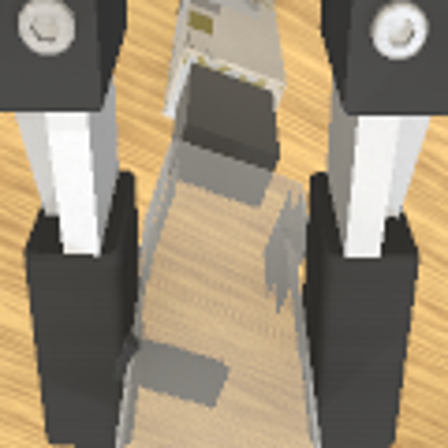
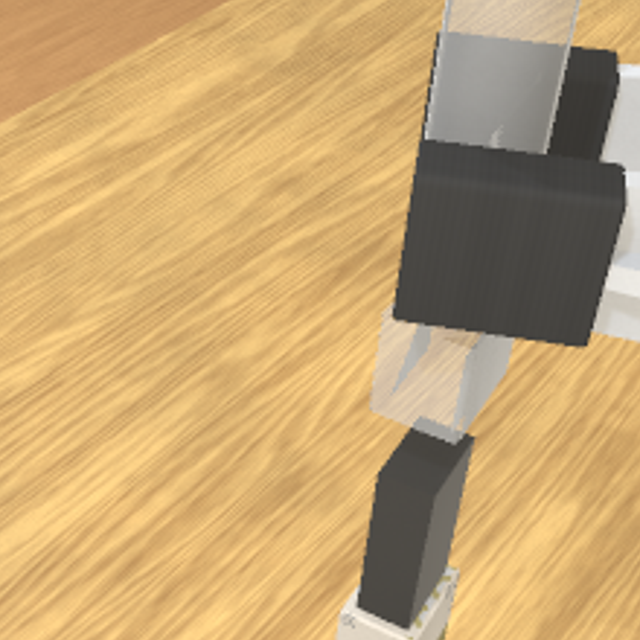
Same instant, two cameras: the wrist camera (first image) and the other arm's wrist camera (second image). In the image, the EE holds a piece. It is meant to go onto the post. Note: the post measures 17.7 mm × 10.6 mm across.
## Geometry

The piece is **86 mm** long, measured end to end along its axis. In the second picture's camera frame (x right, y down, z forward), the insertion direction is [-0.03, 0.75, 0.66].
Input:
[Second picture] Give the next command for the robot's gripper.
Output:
It's lined up and straight, so push it straight on.

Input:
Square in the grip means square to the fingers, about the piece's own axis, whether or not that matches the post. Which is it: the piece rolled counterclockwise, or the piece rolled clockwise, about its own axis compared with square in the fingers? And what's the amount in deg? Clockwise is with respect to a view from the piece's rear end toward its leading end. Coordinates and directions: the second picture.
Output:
19.3° clockwise
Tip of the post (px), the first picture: (223,166)
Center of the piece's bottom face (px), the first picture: (223,202)
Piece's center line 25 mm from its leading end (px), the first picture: (222,275)
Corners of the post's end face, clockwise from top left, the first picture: (185,123), (280,156), (259,208), (166,177)
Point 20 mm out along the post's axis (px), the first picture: (223,215)
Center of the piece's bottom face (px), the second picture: (438,389)
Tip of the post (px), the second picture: (427,454)
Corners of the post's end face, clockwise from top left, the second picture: (419,415), (475,437), (435,497), (377,473)
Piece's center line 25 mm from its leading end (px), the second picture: (462,267)
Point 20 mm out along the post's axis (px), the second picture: (444,366)
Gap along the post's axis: 14.8 mm
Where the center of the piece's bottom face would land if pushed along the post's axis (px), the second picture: (426,454)
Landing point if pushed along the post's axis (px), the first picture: (223,167)

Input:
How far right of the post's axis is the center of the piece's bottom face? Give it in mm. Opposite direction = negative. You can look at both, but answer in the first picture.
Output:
0.0

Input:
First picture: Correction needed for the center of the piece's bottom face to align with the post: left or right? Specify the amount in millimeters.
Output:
0.0 mm
